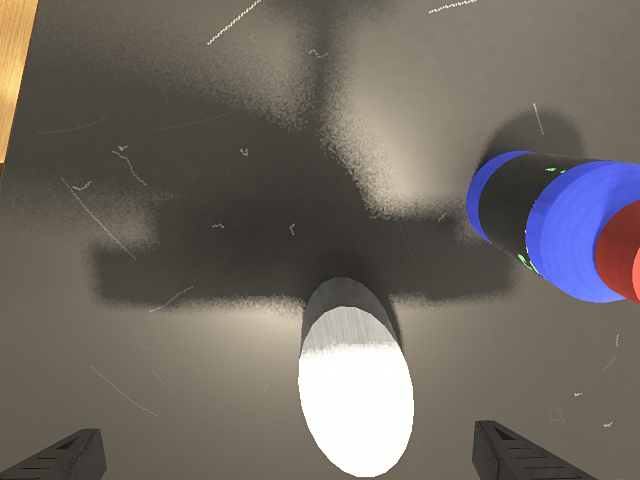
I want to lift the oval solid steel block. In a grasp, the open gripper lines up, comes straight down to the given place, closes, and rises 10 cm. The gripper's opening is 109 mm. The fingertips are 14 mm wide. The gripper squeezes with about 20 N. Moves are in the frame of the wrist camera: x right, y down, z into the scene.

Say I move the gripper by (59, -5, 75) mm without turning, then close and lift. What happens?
A finger hits the oval solid steel block on the way in.

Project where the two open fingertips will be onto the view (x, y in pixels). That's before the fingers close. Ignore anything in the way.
(309, 360) and (541, 355)
